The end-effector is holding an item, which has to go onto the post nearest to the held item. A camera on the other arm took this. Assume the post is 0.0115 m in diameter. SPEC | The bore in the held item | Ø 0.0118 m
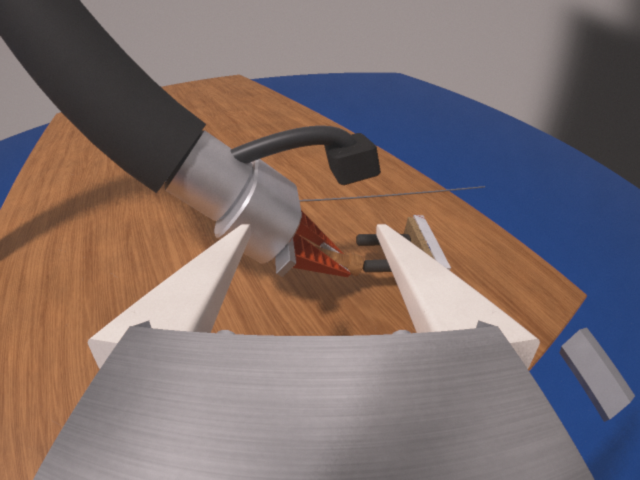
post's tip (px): [363, 266]
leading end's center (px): [359, 266]
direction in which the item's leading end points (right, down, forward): [0.94, 0.30, 0.18]
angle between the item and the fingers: 23°
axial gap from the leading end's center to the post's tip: 3 mm
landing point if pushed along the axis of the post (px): [363, 265]
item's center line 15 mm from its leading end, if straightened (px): [342, 266]
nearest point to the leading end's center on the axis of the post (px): [359, 266]
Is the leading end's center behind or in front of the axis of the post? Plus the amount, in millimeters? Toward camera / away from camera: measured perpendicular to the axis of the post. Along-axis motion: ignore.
Unclear from this view: probably between 10 mm in front and 6 mm behind. A closer look or another angle would help.
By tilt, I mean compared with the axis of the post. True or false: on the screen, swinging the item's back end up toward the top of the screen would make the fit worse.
True
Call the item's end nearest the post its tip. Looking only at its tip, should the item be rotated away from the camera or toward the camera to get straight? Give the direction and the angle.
Toward the camera, 8°
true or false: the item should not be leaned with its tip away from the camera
true
